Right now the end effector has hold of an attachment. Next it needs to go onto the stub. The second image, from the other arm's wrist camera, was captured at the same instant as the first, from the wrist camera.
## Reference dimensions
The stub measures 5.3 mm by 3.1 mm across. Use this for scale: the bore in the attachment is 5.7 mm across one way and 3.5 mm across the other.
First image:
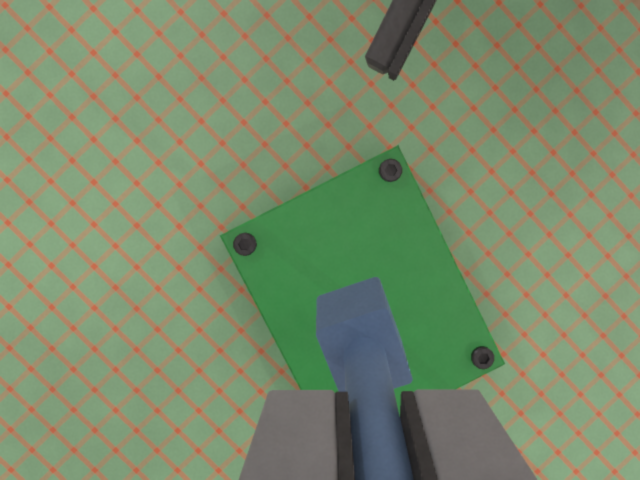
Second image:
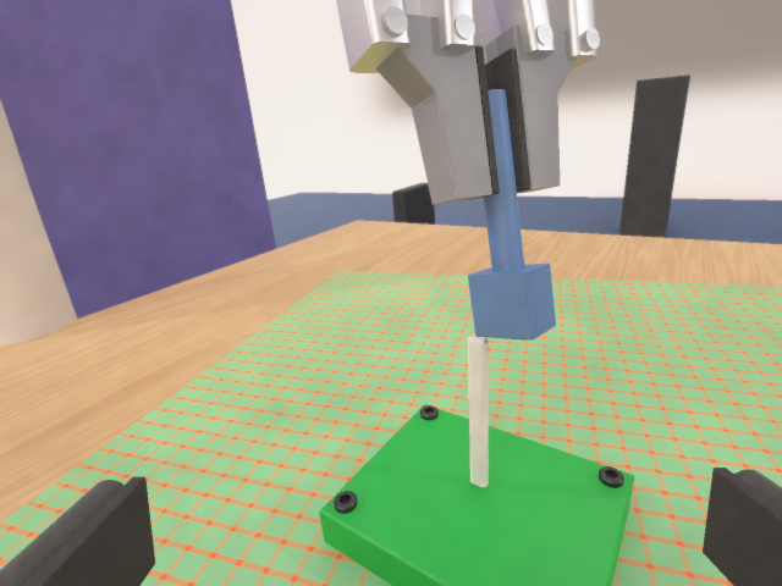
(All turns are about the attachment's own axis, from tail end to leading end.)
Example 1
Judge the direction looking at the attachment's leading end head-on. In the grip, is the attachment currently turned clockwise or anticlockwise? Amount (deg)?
clockwise, 19.8°
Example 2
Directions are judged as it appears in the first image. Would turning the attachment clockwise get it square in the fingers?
yes
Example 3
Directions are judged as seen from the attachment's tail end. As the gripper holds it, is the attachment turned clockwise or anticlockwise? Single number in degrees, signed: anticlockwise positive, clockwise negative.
19.8
